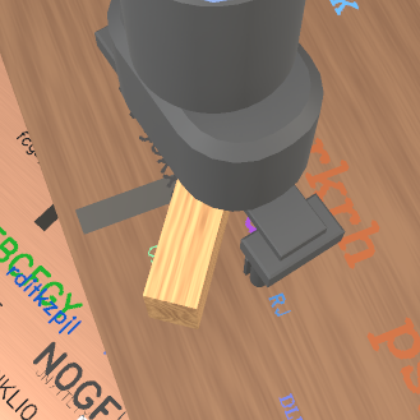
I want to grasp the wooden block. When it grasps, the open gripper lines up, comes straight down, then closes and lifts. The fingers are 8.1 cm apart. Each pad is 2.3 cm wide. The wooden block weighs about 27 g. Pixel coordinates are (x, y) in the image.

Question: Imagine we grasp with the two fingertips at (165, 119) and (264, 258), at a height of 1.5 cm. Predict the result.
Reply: It slips out as the fingers close.
